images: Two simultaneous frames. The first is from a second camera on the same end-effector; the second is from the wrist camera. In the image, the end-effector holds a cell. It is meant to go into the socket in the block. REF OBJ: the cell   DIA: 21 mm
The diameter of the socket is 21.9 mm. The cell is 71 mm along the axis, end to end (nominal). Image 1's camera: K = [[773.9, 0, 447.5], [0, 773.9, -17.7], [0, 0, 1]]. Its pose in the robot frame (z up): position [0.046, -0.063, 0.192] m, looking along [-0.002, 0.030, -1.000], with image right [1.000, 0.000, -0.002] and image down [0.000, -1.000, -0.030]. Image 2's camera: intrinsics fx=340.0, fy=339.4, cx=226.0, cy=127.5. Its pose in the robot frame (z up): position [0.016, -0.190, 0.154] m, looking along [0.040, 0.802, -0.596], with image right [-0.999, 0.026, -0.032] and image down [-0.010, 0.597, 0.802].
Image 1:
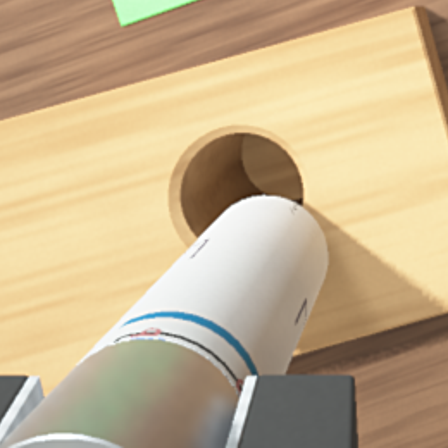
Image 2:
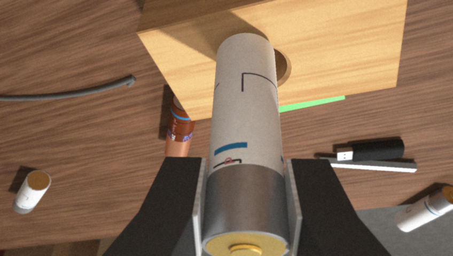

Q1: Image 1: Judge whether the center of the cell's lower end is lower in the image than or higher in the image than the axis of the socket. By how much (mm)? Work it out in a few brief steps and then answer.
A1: Tip at (267, 256), socket at (239, 197)
Gap along the axis ≈ 2.5 mm
Pushed straight in, it lands at (270, 252)
Its miss has a component of 55.0 px toward the bottom of the picture
Scale that way ≈ 5.8 px/mm
Offset = 55.0 / 5.8 = 9.5 mm
Answer: Lower, 9.5 mm
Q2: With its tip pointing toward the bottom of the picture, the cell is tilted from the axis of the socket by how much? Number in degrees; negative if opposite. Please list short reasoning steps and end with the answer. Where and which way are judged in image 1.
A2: Tip at (267, 256)
50 mm back along its center line: (156, 424)
If it were straight, that would be at (155, 409)
The difference has a component of 15.3 px toward the bottom of the picture
At about 9.6 px/mm, that's 15.3 / 9.6 = 1.6 mm
Its rear end leans asin(1.6 / 50) = 2° that way, so its tip points toward the top of the picture
Answer: -2
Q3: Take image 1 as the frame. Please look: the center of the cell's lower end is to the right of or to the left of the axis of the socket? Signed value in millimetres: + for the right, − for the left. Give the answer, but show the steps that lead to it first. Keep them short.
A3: Tip at (267, 256), socket at (239, 197)
Gap along the axis ≈ 2.5 mm
Pushed straight in, it lands at (270, 252)
Its miss has a component of 31.3 px to the right
Scale that way ≈ 5.75 px/mm
Offset = 31.3 / 5.75 = 5.4 mm
Answer: +5.4
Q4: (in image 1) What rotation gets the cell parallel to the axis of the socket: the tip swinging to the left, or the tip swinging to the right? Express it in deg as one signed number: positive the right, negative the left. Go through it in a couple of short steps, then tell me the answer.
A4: Tip at (267, 256)
50 mm back along its center line: (156, 424)
If it were straight, that would be at (155, 409)
The difference has a component of 0.9 px to the right
At about 9.44 px/mm, that's 0.9 / 9.44 = 0.1 mm
Its rear end leans asin(0.1 / 50) = 0° that way
Answer: 0
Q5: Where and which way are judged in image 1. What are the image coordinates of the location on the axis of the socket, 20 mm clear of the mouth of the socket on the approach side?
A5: (203, 230)
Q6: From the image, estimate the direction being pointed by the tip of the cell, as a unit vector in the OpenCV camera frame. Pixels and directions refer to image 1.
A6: [0.00, 0.00, 1.00]
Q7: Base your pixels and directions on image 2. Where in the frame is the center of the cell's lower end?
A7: (245, 56)
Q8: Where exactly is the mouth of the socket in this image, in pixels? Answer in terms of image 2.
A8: (259, 70)
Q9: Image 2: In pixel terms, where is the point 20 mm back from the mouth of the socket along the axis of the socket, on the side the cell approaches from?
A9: (260, 110)
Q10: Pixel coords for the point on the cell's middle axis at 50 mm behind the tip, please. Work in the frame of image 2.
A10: (245, 175)
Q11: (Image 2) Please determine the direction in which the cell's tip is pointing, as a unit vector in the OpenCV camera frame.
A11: [0.03, -0.78, 0.62]
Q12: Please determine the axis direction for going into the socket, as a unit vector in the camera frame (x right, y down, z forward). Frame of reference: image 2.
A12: [0.03, -0.80, 0.60]
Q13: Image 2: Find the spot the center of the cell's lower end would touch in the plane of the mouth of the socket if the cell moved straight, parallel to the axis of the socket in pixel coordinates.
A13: (245, 51)
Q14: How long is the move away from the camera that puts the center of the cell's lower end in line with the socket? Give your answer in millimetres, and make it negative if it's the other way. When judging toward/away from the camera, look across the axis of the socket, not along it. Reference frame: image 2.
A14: +9.7
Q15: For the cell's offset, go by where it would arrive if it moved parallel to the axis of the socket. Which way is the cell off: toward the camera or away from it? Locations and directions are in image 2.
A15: Toward the camera, 9.7 mm.
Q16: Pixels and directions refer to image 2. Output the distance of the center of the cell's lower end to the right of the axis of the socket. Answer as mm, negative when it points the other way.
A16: -5.0
